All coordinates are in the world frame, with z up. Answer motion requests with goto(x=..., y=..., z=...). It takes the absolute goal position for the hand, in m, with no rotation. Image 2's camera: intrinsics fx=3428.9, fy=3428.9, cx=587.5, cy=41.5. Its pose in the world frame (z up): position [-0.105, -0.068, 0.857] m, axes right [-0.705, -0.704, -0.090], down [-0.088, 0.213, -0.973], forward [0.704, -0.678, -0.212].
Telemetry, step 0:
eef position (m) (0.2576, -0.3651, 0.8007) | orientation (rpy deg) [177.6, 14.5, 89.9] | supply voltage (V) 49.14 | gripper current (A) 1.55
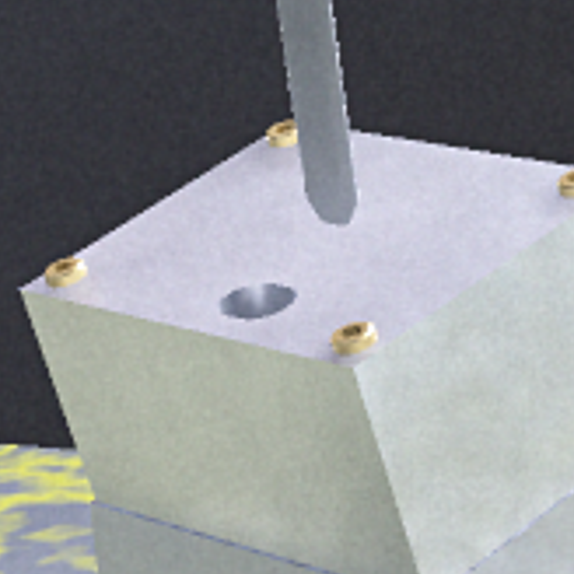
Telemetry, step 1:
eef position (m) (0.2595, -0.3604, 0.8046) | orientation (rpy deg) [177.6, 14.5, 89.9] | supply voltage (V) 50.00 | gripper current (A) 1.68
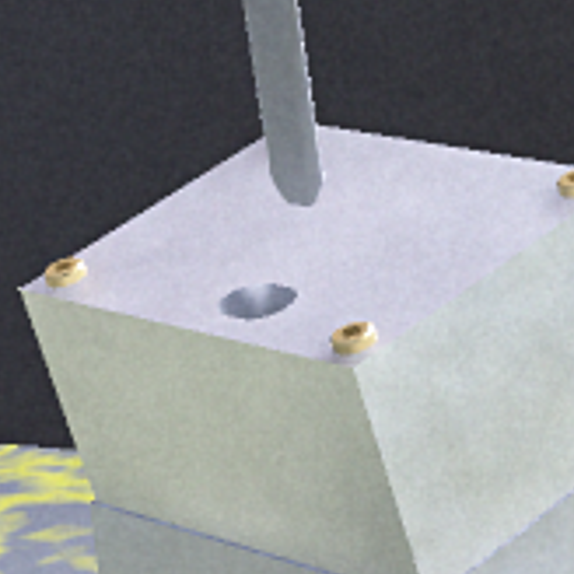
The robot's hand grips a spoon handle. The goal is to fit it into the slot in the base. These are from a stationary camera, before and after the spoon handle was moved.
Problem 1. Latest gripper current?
1.68 A
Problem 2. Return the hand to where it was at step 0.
goto(x=0.2576, y=-0.3651, z=0.8007)
